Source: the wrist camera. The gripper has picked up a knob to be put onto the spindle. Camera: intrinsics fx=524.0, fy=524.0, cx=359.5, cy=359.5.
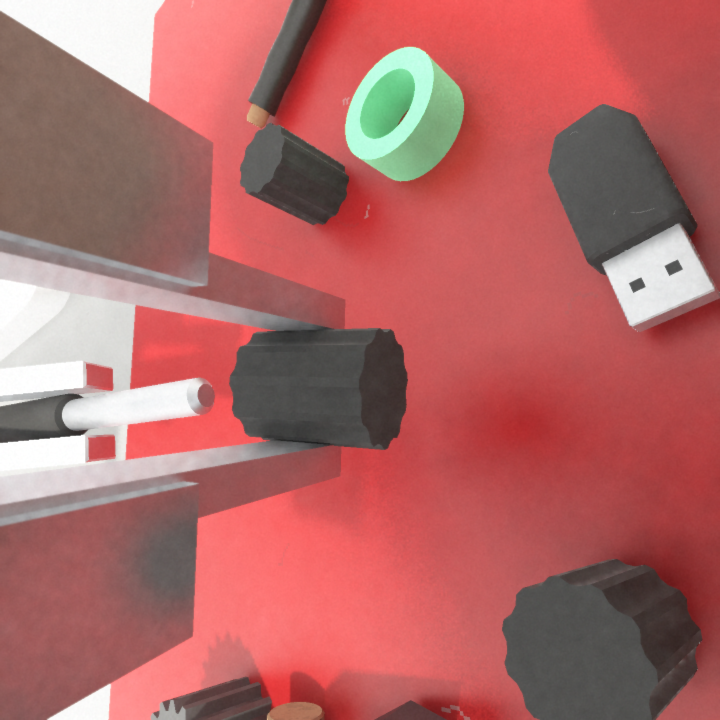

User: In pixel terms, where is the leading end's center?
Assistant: [265, 385]

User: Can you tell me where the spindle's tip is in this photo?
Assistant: [206, 395]

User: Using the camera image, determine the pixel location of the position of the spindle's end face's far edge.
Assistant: [214, 394]

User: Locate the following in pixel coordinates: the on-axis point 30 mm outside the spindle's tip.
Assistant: [349, 373]

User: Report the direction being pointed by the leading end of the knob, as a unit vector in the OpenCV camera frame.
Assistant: [-0.90, 0.00, 0.44]

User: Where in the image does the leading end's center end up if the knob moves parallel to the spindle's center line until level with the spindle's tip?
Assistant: [212, 393]

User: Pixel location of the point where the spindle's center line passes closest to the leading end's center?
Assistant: [259, 387]

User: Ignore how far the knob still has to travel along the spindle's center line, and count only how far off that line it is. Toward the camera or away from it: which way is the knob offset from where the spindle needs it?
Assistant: Away

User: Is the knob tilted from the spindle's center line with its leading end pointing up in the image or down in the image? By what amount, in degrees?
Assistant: up, 8 degrees

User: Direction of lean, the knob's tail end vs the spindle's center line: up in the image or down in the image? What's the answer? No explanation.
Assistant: down

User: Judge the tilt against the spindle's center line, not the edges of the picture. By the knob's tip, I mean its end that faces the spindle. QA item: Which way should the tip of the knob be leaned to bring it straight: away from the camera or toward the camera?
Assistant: The tip should be leaned 2° away from the camera.

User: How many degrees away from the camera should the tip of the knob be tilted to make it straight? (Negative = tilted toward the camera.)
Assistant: 2°
